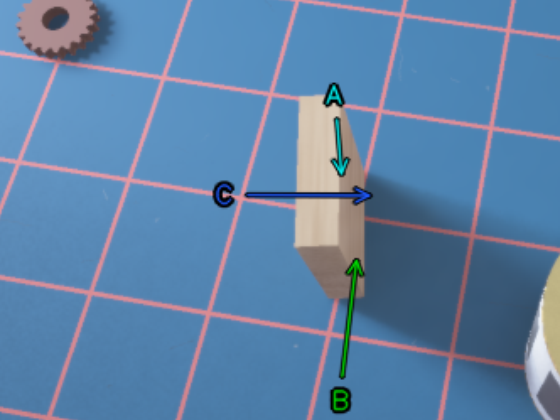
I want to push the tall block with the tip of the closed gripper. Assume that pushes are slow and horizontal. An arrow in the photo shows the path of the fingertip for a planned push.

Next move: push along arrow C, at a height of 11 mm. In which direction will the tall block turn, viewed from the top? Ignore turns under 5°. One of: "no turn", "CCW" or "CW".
CW
